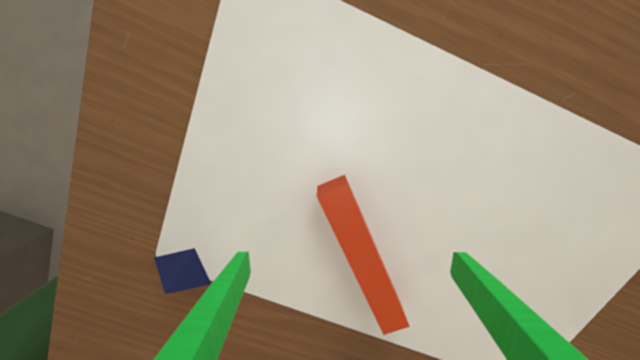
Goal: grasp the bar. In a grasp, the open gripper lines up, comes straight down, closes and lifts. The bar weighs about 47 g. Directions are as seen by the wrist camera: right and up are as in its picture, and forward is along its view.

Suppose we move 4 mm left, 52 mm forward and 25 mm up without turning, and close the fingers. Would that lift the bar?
No.

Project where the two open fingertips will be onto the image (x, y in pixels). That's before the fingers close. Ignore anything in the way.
[266, 193] and [401, 193]

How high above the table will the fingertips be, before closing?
26 mm

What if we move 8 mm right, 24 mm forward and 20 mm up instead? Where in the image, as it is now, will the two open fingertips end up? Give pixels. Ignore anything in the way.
[279, 207] and [443, 206]

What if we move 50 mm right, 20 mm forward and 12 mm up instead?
[363, 224] and [534, 223]

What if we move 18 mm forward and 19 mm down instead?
[260, 289] and [432, 290]
